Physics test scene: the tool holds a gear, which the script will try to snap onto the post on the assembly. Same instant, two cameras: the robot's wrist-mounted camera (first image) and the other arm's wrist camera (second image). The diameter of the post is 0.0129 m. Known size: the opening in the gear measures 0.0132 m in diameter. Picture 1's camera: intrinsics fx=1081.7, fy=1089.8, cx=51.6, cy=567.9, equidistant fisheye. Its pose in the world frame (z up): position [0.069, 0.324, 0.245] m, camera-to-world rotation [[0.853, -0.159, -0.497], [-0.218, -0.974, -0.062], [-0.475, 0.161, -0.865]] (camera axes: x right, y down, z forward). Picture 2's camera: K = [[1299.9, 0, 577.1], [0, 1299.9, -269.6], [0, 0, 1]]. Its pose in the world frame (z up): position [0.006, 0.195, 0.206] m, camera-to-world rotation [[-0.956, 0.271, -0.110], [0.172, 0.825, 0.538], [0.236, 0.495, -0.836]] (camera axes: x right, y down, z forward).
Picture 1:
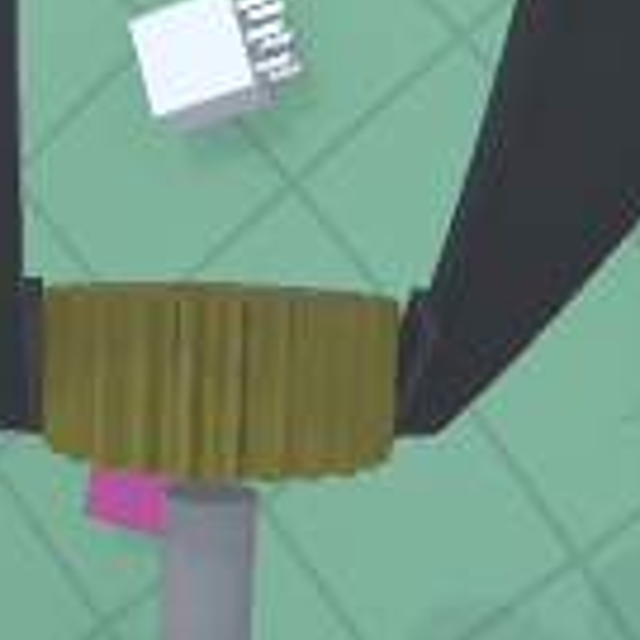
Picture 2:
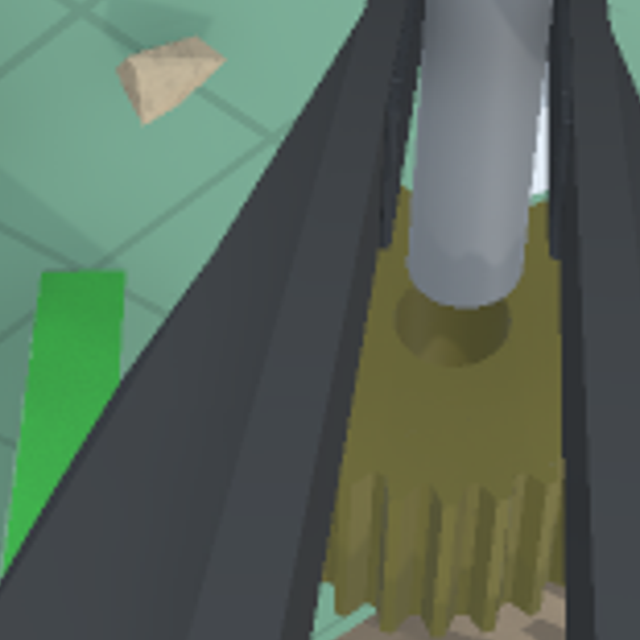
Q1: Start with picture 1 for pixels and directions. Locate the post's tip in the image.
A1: (210, 492)

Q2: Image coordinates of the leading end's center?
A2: (217, 442)

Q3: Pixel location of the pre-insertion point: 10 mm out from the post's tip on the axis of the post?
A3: (213, 417)

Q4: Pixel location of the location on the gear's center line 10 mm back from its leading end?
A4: (219, 365)

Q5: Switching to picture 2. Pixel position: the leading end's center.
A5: (452, 318)

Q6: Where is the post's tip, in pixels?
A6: (465, 262)

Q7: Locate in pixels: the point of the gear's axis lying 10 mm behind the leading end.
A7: (447, 383)

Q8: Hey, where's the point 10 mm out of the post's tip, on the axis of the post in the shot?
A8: (459, 328)

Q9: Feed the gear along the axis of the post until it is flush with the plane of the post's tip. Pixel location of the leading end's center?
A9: (457, 270)

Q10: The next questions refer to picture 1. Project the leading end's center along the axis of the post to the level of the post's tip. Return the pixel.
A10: (215, 494)

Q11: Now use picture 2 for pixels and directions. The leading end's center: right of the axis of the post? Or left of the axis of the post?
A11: left

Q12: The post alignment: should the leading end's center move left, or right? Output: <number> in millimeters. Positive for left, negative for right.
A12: -1

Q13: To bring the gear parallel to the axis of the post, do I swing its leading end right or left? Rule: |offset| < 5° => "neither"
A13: neither

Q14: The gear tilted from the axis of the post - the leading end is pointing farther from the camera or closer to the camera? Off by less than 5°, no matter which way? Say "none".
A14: none
